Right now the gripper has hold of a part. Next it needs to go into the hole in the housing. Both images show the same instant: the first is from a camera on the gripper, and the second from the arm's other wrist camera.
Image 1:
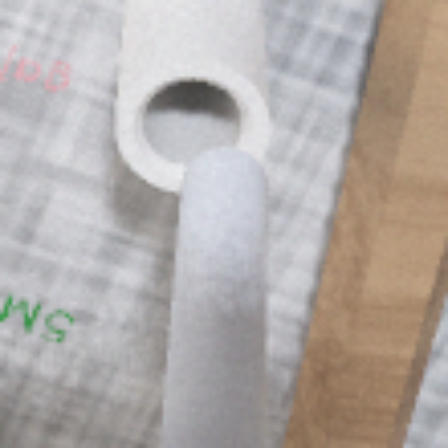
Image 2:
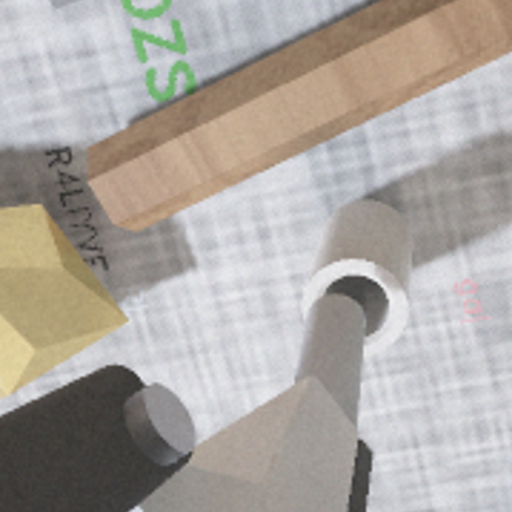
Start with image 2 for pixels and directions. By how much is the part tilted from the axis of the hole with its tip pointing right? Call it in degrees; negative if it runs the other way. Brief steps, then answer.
Tip at x=335, y=321
10 mm back along its center line: x=331, y=358
If it were straight, that would be at x=328, y=356
The difference has a component of 2.9 px right
At about 8.56 px/mm, that's 2.9 / 8.56 = 0.3 mm
Its tail end leans asin(0.3 / 10) = 2° that way, so its tip points left
Answer: -2
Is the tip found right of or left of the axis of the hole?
Left
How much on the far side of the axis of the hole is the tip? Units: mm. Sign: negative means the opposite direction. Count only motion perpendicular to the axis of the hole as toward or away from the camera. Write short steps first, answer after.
Image 2: tip at x=335, y=321, hole at x=354, y=309
Image 1: tip at x=224, y=183, hole at x=192, y=129
Let g be the gap along the axis, d the offset away from image 2's camera, and s the offset to the right in image 2
s ≈ -2.1 mm
In image 2 it looks 1.9 mm out along the axis: 0.41 g + 0.91 d + 0.01 s = 1.9
In image 1 it looks 4.7 mm out along the axis: 0.52 g - 0.61 d + 0.6 s = 4.7
Solving: g = 9.1 mm, d = -2.0 mm
Answer: -2.0
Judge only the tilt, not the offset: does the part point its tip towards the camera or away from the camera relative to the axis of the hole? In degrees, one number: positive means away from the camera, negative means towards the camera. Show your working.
Tip at x=335, y=321
10 mm back along its center line: x=331, y=358
If it were straight, that would be at x=328, y=356
The difference has a component of 1.2 px away from the camera
At about 7.73 px/mm, that's 1.2 / 7.73 = 0.2 mm
Its tail end leans asin(0.2 / 10) = 1° that way, so its tip points towards the camera
Answer: -1
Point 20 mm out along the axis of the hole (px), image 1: x=191, y=256
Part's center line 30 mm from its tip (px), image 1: x=214, y=414
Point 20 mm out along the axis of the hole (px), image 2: x=342, y=377
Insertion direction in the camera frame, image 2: [0.03, -0.35, 0.94]
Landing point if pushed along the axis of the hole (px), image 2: x=342, y=292
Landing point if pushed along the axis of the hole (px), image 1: x=223, y=128
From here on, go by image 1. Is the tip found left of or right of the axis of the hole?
Right
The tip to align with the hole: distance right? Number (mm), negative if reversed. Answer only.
-2.8
